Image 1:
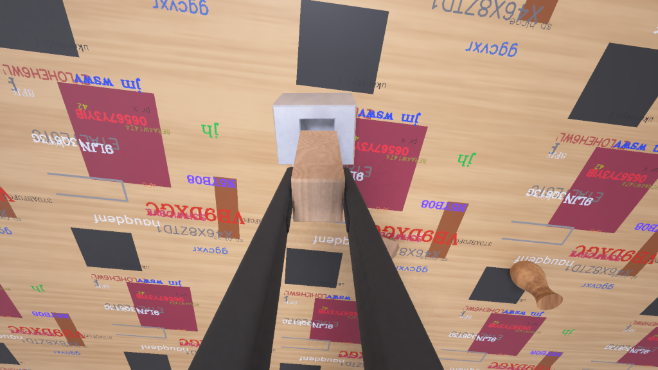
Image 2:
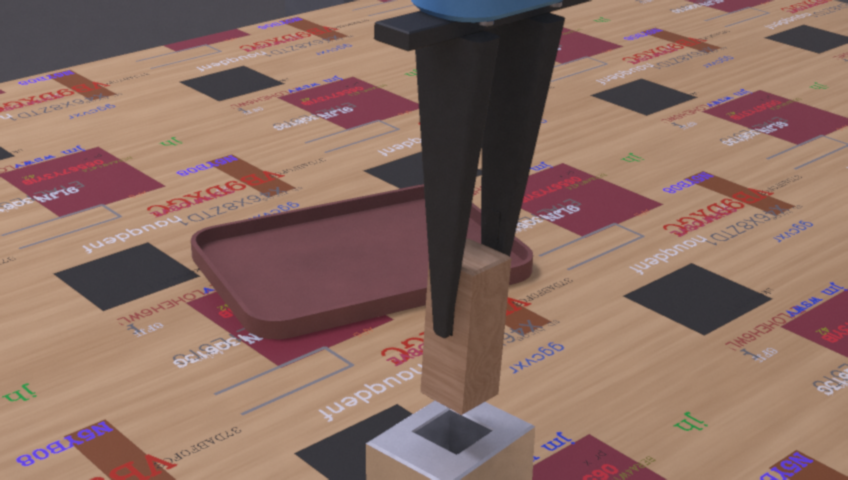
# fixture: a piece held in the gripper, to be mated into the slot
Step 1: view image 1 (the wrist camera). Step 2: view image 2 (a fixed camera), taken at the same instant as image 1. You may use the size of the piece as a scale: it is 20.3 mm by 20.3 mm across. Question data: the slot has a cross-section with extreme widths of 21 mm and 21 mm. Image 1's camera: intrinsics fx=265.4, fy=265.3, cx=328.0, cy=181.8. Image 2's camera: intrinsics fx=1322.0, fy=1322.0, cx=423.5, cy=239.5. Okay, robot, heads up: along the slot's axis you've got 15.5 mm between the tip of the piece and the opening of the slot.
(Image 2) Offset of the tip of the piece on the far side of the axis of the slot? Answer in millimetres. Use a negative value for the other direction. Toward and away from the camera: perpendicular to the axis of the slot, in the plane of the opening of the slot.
-0.2
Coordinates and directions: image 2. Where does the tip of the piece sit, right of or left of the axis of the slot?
right
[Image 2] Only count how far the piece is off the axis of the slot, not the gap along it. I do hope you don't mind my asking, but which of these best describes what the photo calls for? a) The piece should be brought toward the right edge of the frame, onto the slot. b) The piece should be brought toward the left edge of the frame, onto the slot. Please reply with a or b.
b
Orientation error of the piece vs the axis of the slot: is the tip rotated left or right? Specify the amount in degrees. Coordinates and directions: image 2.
2° left
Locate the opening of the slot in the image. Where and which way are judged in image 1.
[317, 135]
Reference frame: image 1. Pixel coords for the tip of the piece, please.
[318, 147]
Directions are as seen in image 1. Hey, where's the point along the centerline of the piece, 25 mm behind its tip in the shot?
[318, 165]
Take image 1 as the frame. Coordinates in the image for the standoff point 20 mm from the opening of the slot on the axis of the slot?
[316, 147]
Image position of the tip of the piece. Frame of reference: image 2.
[459, 395]
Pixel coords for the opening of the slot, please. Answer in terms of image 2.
[453, 430]
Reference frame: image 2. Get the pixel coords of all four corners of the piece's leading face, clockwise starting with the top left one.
[423, 394], [457, 376], [494, 396], [461, 415]
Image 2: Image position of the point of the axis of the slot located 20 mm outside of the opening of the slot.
[454, 384]
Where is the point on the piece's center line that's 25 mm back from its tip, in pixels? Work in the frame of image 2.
[464, 336]
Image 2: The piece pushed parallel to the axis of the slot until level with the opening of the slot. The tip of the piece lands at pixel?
[458, 430]
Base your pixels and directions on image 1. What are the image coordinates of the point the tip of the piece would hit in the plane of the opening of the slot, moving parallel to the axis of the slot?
[319, 138]
